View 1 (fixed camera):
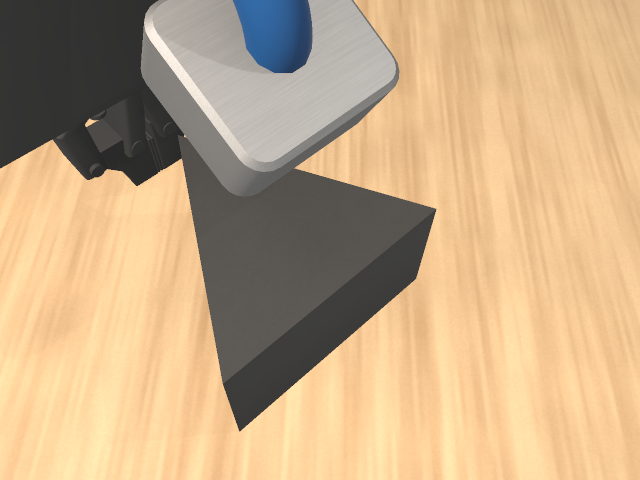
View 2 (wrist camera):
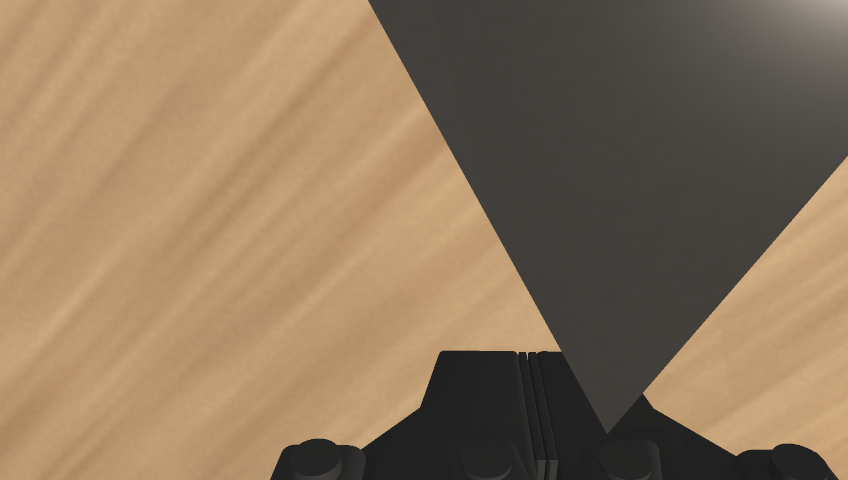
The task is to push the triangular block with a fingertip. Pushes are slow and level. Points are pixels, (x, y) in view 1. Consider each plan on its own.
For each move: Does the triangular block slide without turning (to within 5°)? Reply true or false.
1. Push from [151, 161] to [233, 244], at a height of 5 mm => true
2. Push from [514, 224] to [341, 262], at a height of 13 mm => false
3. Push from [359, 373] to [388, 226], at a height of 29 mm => false
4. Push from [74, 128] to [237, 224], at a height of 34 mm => false
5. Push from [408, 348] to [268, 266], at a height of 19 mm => true
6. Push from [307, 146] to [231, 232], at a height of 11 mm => false
